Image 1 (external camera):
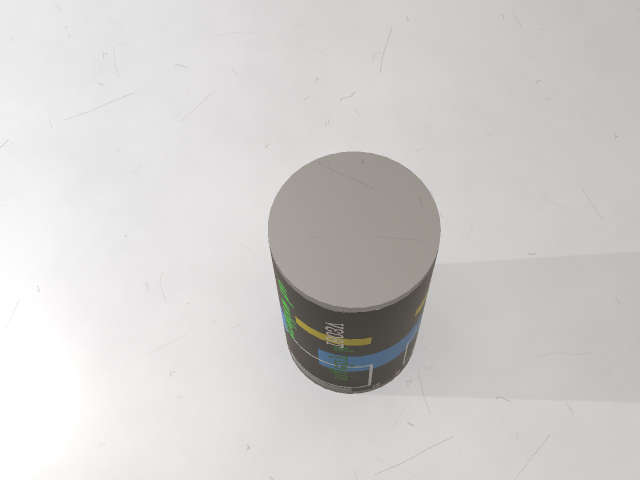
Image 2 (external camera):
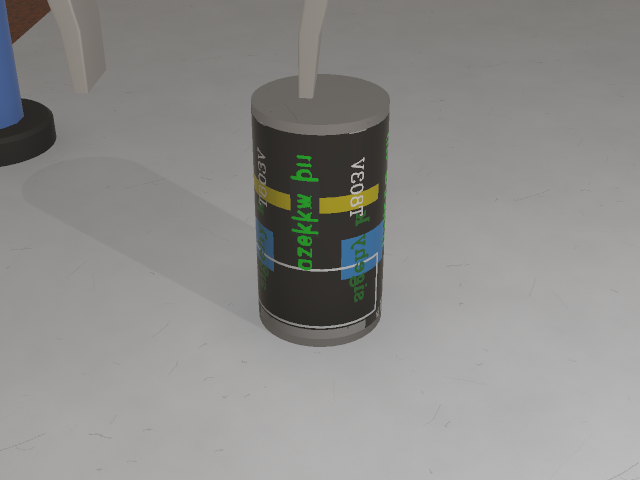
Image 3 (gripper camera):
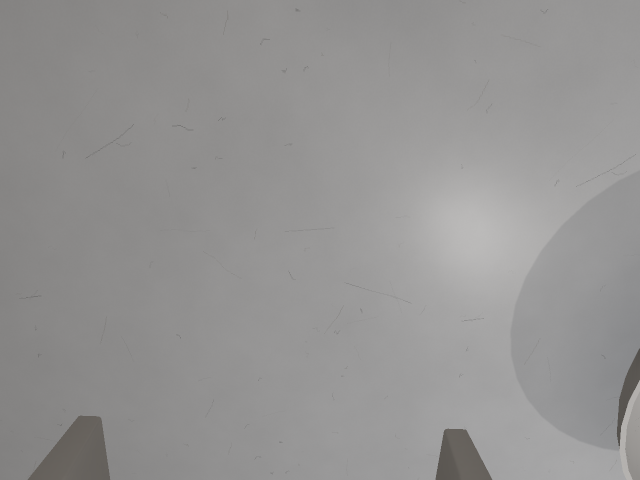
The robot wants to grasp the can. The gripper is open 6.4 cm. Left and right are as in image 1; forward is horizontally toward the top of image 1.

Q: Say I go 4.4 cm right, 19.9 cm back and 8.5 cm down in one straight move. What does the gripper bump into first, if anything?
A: The can
